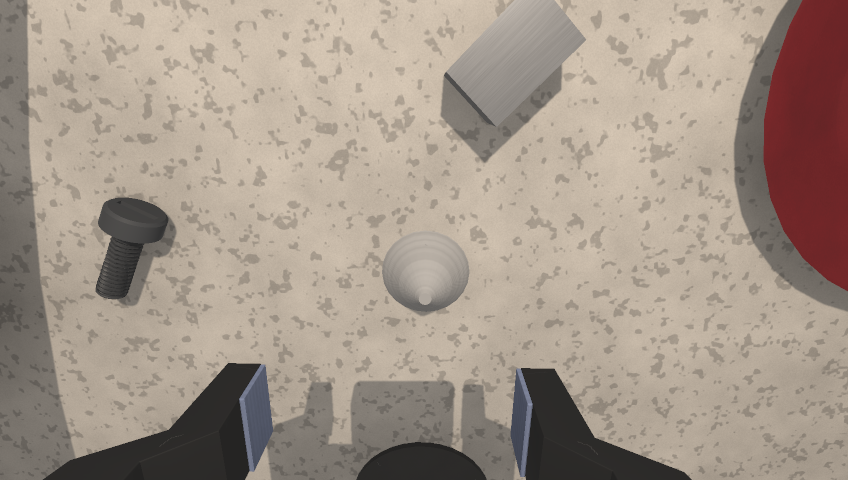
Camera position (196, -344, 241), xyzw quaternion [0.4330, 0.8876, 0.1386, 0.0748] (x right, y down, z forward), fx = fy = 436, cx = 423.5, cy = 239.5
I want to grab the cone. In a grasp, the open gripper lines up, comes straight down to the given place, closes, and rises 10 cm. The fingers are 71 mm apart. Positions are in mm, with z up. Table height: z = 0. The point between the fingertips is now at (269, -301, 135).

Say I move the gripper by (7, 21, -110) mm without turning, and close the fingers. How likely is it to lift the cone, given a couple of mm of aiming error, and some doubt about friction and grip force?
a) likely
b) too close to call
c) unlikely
b
